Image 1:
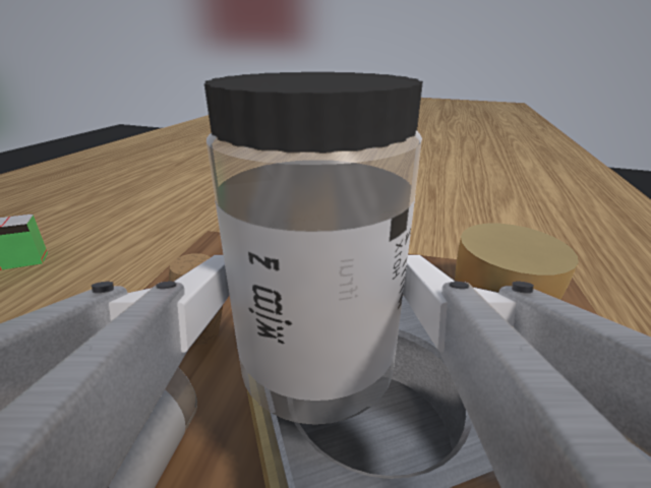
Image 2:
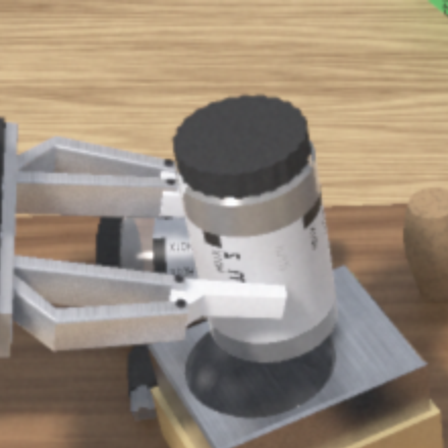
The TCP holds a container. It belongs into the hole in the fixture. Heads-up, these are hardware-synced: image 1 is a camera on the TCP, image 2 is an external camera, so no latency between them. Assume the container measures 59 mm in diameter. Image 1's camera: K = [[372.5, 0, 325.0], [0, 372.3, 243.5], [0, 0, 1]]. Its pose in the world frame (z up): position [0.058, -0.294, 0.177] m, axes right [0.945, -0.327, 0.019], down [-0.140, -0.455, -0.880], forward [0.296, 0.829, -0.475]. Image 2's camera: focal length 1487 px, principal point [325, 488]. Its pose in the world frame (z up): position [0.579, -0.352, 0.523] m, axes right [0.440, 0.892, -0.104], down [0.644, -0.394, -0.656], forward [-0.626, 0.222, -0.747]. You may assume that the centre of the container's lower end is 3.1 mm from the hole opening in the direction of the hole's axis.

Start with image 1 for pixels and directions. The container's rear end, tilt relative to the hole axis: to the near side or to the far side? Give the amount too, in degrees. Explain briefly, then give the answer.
If it were straight, the container would be seen about 44° from end-on
It's seen about 44° from end-on
Its rear end leans 44 - 44 = 0°
Answer: 0 degrees
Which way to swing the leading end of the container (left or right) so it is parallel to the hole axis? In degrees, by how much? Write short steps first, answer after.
Leading end at [317, 360]
50 mm back along its center line: [316, 250]
If it were straight, that would be at [319, 249]
The difference has a component of 2.7 px left
At about 3.01 px/mm, that's 2.7 / 3.01 = 0.9 mm
Its rear end leans asin(0.9 / 50) = 1° that way, so its leading end points right
Answer: left, 1 degree
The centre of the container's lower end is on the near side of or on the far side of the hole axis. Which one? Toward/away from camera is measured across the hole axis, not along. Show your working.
Image 1: leading end at [317, 360], hole at [377, 385]
Image 2: leading end at [274, 321], hole at [260, 363]
Let g be the gap along the axis, d the offset away from image 1's camera, and s the offset to the right in image 1
s ≈ -23.6 mm
In image 1 it looks 5.2 mm out along the axis: 0.66 g + 0.74 d + 0.09 s = 5.2
In image 2 it looks 10.1 mm across the axis (right is positive): 0.99 d - 0.13 s = 10.1
Solving: g = 3.1 mm, d = 7.1 mm
Answer: far side
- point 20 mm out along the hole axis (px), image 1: [382, 345]
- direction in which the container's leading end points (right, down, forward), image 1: [0.00, 0.88, 0.48]
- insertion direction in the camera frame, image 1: [-0.02, 0.88, 0.48]
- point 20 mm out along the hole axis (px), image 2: [253, 330]
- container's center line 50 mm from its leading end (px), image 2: [258, 234]
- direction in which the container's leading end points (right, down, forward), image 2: [0.11, 0.67, 0.73]
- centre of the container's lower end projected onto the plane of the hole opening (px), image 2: [275, 326]
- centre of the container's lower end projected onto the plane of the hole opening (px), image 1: [317, 365]
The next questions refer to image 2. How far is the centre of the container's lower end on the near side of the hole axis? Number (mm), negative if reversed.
-22.5
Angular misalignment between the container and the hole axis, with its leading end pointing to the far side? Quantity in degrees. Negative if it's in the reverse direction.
-1
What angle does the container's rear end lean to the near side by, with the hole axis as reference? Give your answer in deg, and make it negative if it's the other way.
-1
